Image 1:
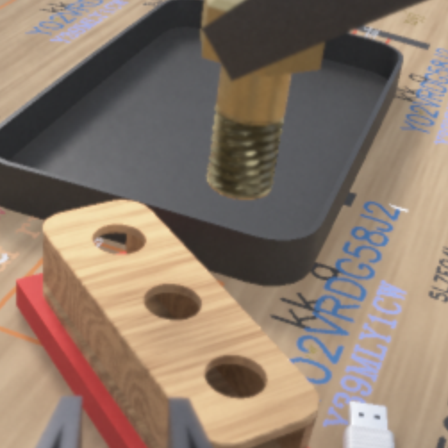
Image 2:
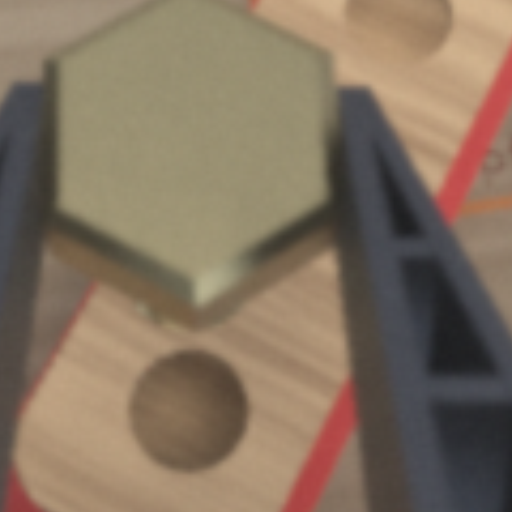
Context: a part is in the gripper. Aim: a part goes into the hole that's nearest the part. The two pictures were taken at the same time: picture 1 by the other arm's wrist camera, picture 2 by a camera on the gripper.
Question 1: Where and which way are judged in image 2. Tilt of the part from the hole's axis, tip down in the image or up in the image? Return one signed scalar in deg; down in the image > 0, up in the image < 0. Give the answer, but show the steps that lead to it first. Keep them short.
Tip at x=189, y=263
30 mm back along its center line: x=190, y=188
If it were straight, that would be at x=190, y=188
The difference has a component of 0.0 px down in the image
At about 10.39 px/mm, that's 0.0 / 10.39 = 0.0 mm
Its tail end leans asin(0.0 / 30) = 0° that way
Answer: 0
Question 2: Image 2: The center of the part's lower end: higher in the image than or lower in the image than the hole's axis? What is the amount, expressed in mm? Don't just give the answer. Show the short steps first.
Tip at x=189, y=263, hole at x=188, y=410
Gap along the axis ≈ 57.5 mm
Pushed straight in, it lands at x=188, y=355
Its miss has a component of 54.6 px up in the image
Scale that way ≈ 7.03 px/mm
Offset = 54.6 / 7.03 = 7.8 mm
Answer: 7.8 mm higher
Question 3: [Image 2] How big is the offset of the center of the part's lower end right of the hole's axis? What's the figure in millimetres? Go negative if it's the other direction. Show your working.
Tip at x=189, y=263, hole at x=188, y=410
Gap along the axis ≈ 57.5 mm
Pushed straight in, it lands at x=188, y=355
Its miss has a component of 1.1 px left
Scale that way ≈ 6.92 px/mm
Offset = 1.1 / 6.92 = 0.2 mm
Answer: -0.2
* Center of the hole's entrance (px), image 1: x=235, y=376
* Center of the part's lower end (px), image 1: x=239, y=183
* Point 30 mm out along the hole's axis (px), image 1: x=252, y=288
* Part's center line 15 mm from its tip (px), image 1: x=247, y=127
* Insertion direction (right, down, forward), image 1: [-0.07, 0.74, 0.66]
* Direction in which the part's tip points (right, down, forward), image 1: [-0.07, 0.74, 0.66]
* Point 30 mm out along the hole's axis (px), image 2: x=189, y=375
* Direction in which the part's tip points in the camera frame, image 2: [-0.02, 0.38, 0.92]
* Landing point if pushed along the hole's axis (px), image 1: x=211, y=364
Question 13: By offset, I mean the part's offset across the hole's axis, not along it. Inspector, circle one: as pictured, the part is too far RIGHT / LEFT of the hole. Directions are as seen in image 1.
Left
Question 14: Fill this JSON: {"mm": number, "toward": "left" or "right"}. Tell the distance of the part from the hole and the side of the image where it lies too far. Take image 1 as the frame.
{"mm": 7.2, "toward": "left"}
